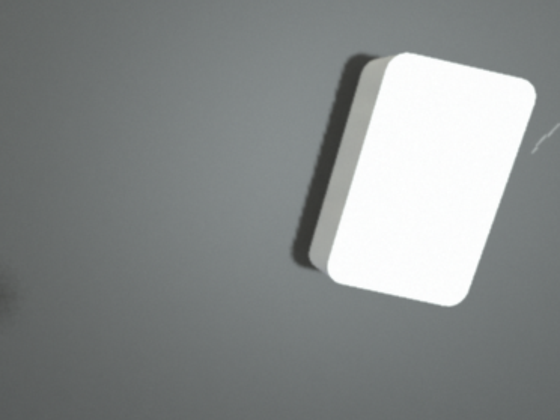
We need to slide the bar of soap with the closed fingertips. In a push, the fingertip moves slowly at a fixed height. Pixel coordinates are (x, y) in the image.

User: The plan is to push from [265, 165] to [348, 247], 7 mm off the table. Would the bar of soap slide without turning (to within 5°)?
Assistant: No.
